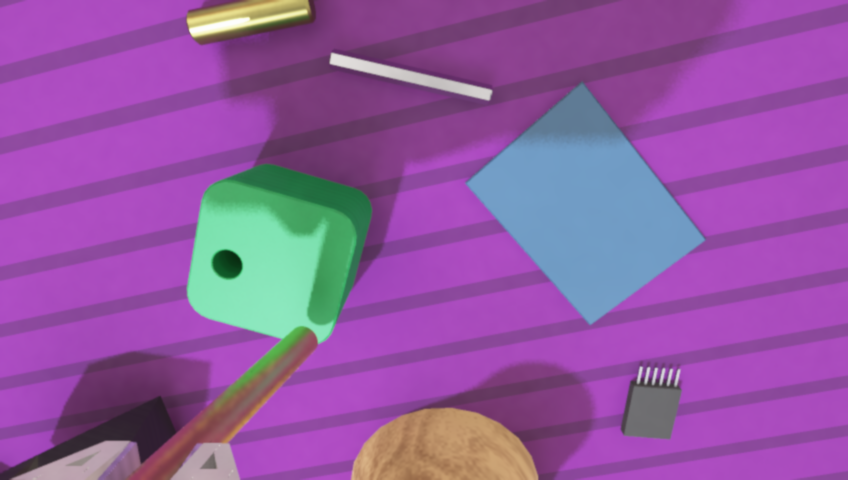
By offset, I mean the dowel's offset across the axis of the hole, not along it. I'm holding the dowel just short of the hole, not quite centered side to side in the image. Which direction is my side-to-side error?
Rightward.

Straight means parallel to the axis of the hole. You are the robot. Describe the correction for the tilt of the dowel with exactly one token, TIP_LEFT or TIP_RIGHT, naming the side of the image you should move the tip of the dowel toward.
TIP_LEFT

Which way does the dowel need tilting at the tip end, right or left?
Left

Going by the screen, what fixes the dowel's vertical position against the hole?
Bring it higher

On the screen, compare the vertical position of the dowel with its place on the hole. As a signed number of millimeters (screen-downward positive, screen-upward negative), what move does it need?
-17.3 mm
